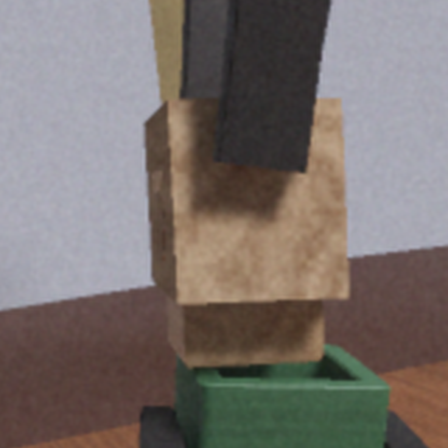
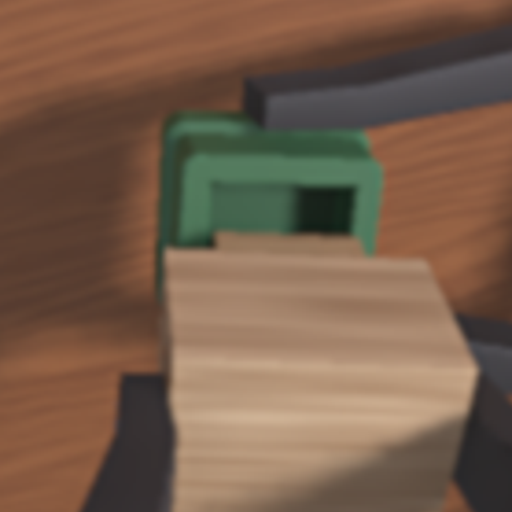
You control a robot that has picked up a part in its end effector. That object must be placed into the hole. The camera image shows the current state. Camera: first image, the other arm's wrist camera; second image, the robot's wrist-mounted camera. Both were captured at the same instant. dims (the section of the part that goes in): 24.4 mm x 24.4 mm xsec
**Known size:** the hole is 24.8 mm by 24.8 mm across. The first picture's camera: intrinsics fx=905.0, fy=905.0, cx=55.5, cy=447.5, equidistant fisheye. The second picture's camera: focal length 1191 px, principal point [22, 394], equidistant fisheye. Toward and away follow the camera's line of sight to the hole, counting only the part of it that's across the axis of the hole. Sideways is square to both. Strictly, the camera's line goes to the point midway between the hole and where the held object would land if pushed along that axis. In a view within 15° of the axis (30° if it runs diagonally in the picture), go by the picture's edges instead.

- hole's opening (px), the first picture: [277, 362]
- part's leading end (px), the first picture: [241, 353]
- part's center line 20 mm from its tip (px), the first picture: [238, 244]
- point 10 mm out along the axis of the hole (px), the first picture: [280, 309]
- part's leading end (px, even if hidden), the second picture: [279, 295]
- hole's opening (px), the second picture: [278, 254]
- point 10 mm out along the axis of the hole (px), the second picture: [289, 278]
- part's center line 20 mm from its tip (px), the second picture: [294, 357]
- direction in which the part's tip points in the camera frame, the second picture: [0.07, -0.55, 0.83]
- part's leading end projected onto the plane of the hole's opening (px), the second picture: [278, 291]
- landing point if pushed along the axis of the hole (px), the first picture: [241, 362]
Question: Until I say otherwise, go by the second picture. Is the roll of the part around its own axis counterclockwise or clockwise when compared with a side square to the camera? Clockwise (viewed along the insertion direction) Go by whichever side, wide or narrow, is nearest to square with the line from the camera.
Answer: clockwise
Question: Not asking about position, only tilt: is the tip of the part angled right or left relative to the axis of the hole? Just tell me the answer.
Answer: right
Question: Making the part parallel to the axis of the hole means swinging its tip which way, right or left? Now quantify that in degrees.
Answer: 5° left
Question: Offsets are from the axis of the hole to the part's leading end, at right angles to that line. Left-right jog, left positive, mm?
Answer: -2.7 mm
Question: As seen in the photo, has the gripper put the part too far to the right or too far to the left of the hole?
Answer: It has put it too far to the left.
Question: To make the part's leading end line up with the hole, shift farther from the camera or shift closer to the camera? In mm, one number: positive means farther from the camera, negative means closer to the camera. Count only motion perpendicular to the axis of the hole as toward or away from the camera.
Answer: -6.6
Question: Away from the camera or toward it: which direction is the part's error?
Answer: Away from the camera.
